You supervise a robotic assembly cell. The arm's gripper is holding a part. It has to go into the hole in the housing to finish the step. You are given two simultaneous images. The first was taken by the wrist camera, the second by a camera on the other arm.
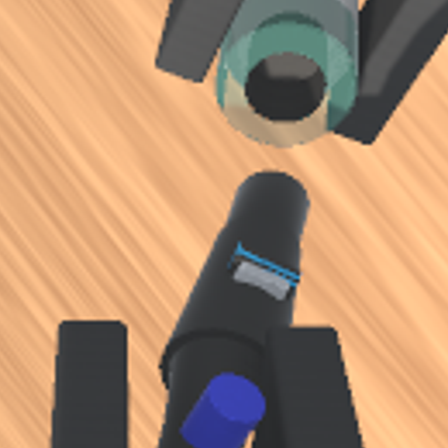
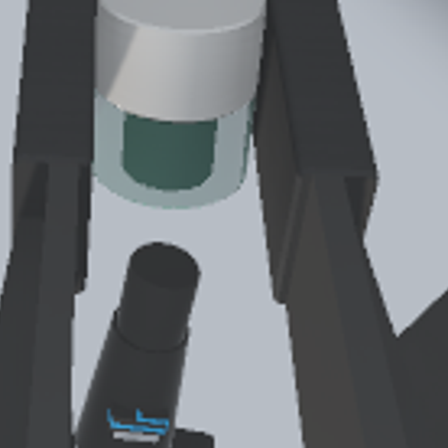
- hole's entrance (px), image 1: [285, 88]
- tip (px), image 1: [272, 200]
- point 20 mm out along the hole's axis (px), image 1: [279, 169]
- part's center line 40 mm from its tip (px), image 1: [213, 401]
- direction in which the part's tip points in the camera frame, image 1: [0.30, -0.70, 0.65]
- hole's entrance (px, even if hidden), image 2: [167, 164]
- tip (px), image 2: [165, 265]
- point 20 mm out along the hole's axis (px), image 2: [156, 290]
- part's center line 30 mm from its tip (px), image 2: [128, 417]
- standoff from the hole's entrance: 19.6 mm
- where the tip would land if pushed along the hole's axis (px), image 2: [175, 143]
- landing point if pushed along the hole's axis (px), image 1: [279, 119]
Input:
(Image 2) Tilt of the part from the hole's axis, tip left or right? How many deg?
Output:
right, 7 deg
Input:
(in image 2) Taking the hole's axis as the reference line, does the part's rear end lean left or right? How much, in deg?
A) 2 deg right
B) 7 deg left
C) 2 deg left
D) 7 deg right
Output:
B
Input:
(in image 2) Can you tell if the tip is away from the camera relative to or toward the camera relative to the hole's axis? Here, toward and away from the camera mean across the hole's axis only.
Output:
away
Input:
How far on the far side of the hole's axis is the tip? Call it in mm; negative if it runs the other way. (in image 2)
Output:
5.1
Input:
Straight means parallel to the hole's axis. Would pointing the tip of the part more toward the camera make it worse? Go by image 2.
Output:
Yes
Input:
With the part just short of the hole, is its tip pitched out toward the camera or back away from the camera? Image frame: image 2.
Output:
Out toward the camera
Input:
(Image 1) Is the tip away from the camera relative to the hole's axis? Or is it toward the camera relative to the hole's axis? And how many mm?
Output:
away, 5.2 mm
